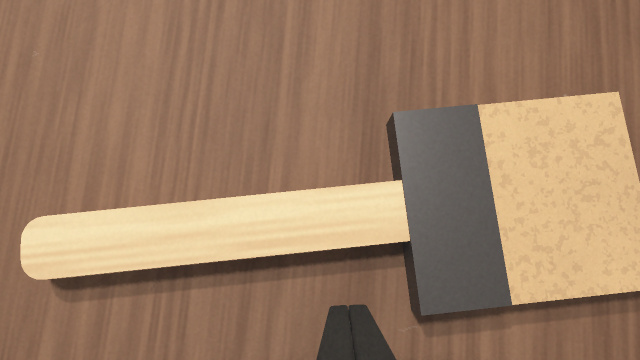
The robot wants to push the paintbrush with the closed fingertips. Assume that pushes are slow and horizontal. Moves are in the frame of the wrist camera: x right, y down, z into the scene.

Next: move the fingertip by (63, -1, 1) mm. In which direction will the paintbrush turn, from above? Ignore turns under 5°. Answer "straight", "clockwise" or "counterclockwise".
counterclockwise

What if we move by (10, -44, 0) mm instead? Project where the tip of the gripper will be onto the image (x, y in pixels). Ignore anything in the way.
(381, 157)

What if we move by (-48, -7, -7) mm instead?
(175, 293)
